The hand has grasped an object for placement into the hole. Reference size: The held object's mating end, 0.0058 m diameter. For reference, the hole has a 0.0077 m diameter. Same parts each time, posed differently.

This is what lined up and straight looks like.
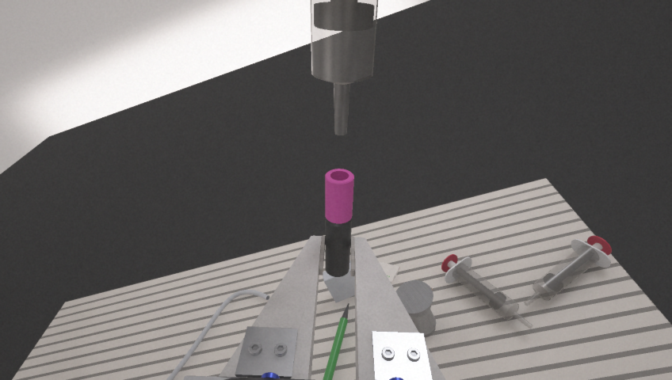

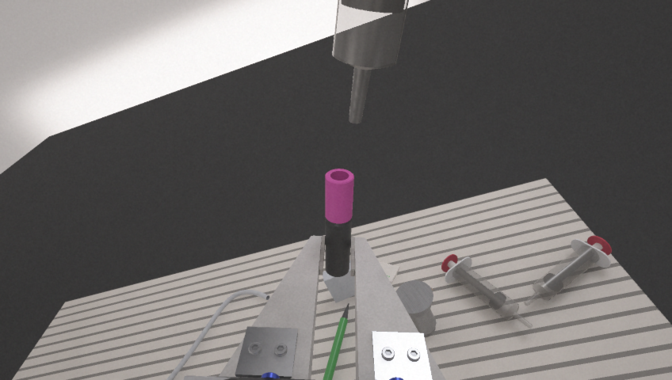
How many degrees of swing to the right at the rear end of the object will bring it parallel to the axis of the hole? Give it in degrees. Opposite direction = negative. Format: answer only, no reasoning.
-5.4
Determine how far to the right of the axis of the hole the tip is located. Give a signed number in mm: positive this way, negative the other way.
5.1
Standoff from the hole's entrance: 25.3 mm

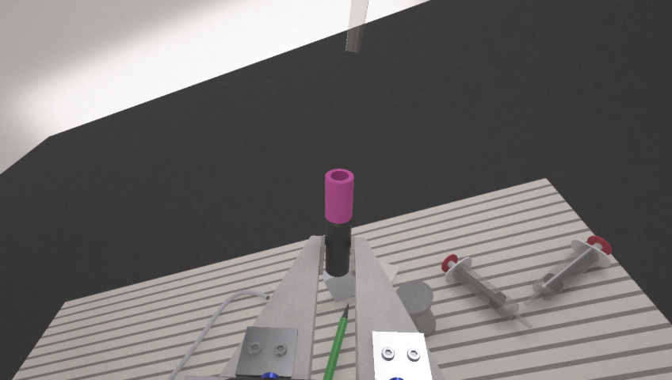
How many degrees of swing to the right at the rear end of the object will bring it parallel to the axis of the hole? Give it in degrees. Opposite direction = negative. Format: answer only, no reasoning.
-6.7
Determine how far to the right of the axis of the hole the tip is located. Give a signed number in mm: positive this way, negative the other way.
3.2
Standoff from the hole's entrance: 48.8 mm

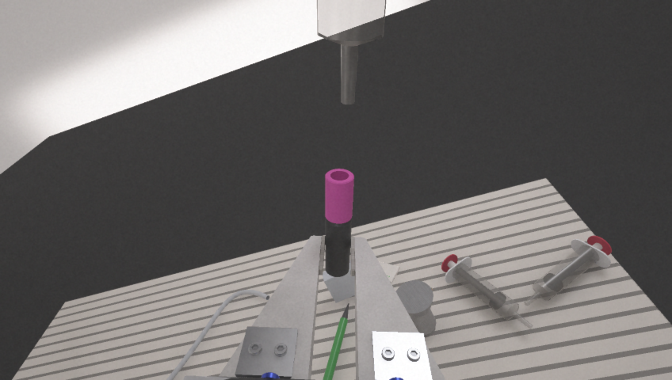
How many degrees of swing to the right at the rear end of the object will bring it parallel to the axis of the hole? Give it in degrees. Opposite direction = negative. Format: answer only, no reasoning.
0.0
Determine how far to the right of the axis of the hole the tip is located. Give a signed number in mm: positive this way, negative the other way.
2.2
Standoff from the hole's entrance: 32.2 mm

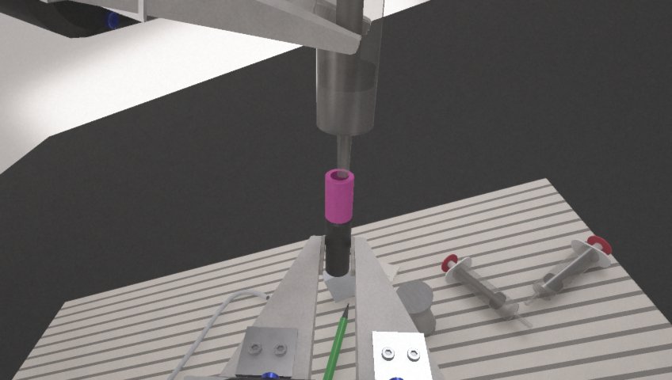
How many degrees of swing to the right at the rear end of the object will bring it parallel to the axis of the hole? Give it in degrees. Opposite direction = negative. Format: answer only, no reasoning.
-0.5
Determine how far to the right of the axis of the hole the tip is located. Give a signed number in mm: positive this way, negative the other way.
1.3
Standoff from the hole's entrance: 0.9 mm

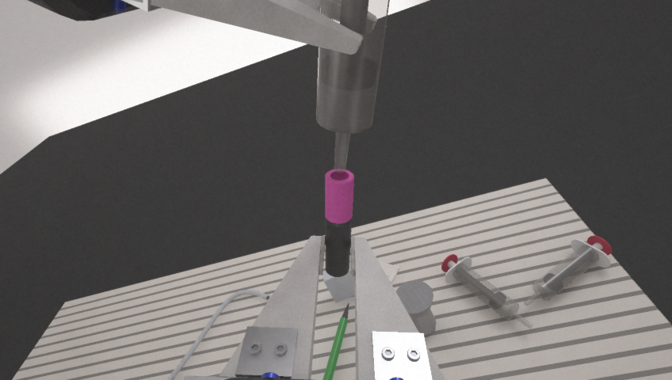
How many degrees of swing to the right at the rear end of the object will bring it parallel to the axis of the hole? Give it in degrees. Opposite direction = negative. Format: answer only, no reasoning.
-3.1
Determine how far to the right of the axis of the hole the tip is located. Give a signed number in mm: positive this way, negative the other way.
0.0
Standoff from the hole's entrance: 1.6 mm

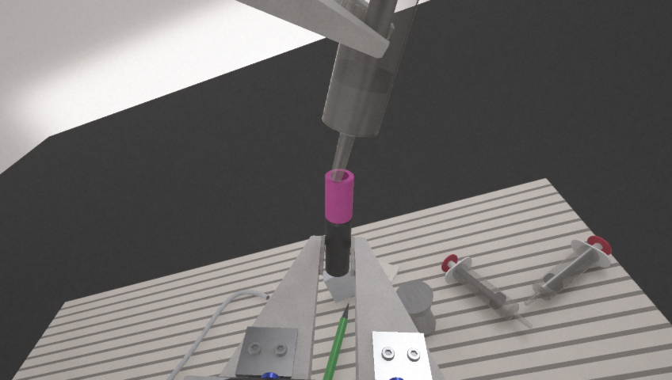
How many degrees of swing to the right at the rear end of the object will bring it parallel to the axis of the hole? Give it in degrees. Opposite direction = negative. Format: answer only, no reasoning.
-12.5
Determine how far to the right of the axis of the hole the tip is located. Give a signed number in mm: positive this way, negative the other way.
-1.5
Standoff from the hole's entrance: 1.6 mm

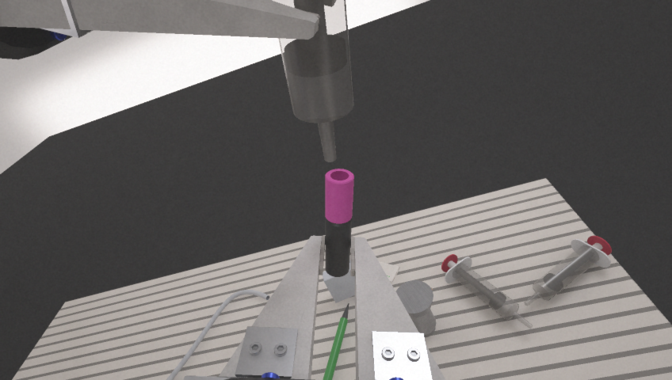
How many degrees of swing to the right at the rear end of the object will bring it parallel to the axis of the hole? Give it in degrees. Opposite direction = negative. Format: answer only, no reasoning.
6.7
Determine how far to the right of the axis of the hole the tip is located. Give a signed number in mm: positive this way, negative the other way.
-3.8
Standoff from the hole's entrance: 9.5 mm
